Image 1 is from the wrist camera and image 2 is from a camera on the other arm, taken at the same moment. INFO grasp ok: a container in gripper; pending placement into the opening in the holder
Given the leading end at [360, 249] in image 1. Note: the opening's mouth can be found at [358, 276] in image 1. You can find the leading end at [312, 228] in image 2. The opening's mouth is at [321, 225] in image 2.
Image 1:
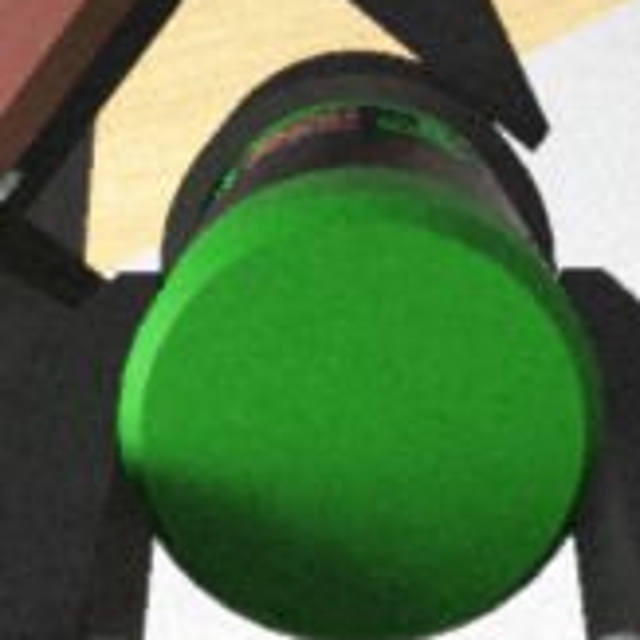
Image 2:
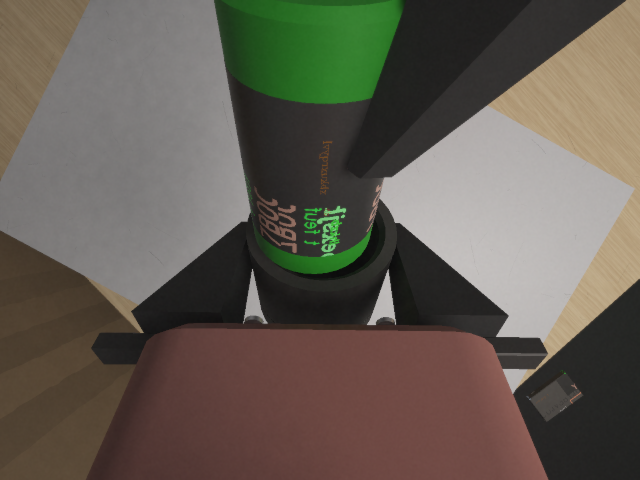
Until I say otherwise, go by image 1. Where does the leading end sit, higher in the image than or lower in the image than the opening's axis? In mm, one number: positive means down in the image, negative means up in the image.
-4.1
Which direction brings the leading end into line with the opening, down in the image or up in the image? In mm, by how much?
Down, 4.1 mm
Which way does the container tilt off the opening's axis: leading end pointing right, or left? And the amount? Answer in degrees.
0 deg
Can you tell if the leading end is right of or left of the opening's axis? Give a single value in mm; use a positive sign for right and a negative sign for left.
0.4
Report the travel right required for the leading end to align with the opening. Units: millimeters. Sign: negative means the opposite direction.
-0.4
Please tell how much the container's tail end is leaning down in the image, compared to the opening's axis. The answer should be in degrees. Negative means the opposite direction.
0
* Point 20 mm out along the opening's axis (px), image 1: [358, 314]
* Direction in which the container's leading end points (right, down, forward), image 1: [-0.01, -0.29, 0.96]
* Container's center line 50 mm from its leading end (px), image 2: [317, 96]
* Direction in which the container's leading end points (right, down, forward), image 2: [-0.04, 0.62, 0.78]
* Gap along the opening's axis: 0.8 mm
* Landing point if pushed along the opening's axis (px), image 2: [312, 230]
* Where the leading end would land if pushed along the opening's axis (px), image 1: [360, 248]
